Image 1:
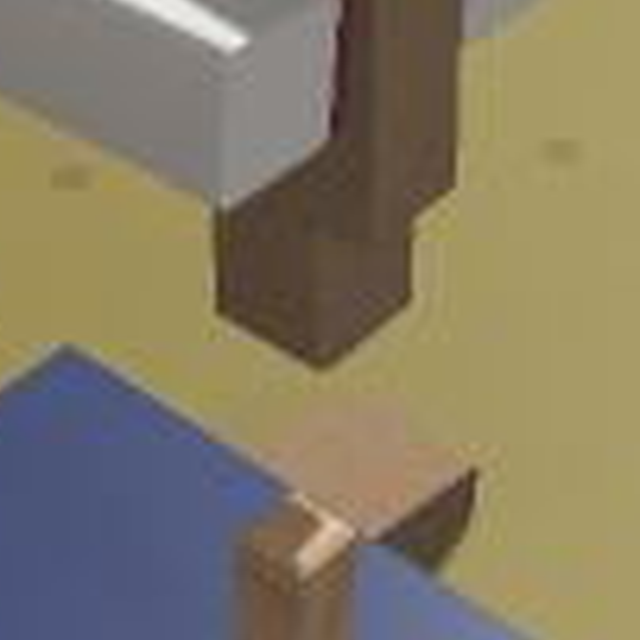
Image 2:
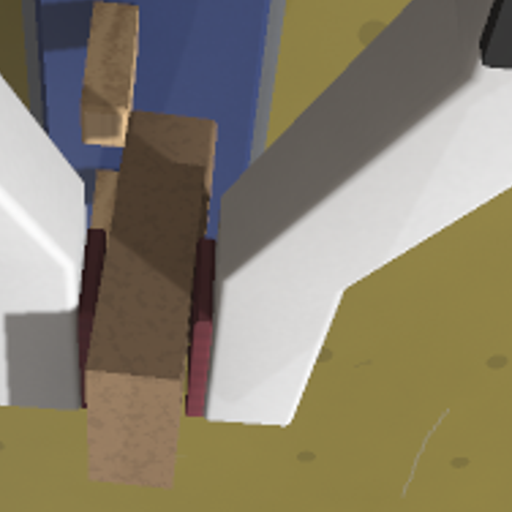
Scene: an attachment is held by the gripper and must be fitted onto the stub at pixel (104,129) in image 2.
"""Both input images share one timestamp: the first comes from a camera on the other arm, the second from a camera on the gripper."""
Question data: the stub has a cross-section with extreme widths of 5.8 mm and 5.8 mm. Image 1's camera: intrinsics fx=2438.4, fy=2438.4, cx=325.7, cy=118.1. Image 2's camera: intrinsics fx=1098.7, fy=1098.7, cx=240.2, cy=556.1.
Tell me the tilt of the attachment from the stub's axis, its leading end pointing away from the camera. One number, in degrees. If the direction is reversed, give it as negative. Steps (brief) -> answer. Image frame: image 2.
Leading end at [171, 149]
30 mm back along its center line: [144, 346]
If it were straight, that would be at [157, 352]
The difference has a component of 3.6 px towards the camera
At about 6.54 px/mm, that's 3.6 / 6.54 = 0.6 mm
Its tail end leans asin(0.6 / 30) = 1° that way, so its leading end points away from the camera
So: 1

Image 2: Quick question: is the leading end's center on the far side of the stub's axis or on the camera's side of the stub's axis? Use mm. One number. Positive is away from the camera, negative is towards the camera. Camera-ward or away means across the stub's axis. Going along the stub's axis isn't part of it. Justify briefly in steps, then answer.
Image 2: leading end at [171, 149], stub at [104, 129]
Image 1: leading end at [314, 308], stub at [297, 528]
Let g be the gap along the axis, d the offset away from image 2's camera, and s the offset to the right in image 2
s ≈ 8.2 mm
In image 2 it looks 0.9 mm out along the axis: 0.64 g + 0.77 d - 0.03 s = 0.9
In image 1 it looks 14.7 mm out along the axis: 0.7 g - 0.49 d + 0.53 s = 14.7
Solving: g = 10.0 mm, d = -6.8 mm
So: -6.8

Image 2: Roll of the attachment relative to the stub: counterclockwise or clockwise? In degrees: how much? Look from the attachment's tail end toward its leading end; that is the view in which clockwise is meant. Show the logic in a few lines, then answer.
Across its leading end, its midline runs from [128, 144] to [214, 155]
Matched to the stub, that would run from [128, 144] to [214, 155]
So it's rolled about 0°
So: 0°
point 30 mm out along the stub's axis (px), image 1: [313, 171]
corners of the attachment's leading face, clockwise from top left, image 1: [211, 314], [307, 241], [416, 301], [322, 379]
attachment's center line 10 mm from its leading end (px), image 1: [312, 193]
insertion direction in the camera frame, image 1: [-0.04, 0.81, 0.59]
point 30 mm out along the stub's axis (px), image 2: [82, 312]
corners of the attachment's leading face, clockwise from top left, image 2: [129, 107], [218, 118], [211, 189], [128, 179]
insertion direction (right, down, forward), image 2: [0.02, -0.87, 0.50]
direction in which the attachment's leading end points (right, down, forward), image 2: [0.06, -0.85, 0.52]
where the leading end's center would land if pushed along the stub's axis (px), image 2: [175, 91]
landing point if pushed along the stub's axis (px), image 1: [309, 417]
